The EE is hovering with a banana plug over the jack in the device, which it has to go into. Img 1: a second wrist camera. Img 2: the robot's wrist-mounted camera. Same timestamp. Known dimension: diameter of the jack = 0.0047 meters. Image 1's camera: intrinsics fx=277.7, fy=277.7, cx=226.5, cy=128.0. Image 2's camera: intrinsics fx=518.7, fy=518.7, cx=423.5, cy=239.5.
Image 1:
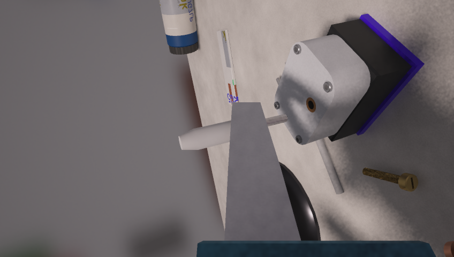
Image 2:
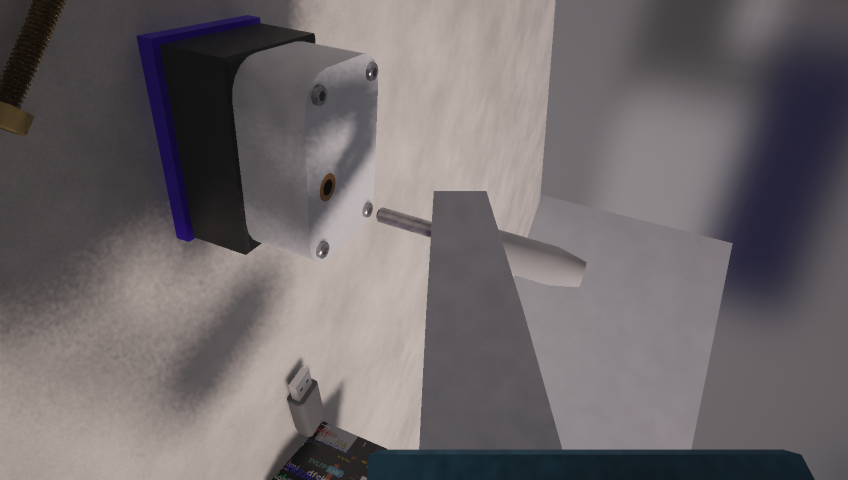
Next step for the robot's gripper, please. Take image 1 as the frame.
Swing the banana plug's rear end 3 degrees down in the image, pivoting on its leading end. Move the banana plug 2.6 mm up in the image and 3.0 mm farther from the camera. Then push it straight in.

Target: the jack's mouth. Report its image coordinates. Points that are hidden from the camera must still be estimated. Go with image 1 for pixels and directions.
x=310, y=104

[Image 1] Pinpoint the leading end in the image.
x=286, y=117

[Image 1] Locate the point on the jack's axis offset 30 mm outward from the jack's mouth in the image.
x=260, y=120

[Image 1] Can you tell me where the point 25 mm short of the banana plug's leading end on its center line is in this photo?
x=239, y=128

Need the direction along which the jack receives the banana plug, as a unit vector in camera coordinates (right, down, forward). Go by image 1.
[0.92, -0.27, 0.29]

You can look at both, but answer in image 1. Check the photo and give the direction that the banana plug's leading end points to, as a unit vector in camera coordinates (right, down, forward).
[0.93, -0.22, 0.29]

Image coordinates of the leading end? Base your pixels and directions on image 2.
x=378, y=213

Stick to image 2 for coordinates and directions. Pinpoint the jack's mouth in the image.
x=327, y=187

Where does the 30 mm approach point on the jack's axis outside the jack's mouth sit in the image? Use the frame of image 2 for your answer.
x=428, y=215

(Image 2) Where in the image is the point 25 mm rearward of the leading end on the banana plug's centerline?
x=469, y=241

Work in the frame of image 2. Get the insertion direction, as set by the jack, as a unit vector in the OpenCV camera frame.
[-0.92, -0.27, 0.28]

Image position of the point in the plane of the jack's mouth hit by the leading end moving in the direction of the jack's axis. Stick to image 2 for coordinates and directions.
x=320, y=197

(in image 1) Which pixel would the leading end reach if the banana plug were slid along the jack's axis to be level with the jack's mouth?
x=315, y=108
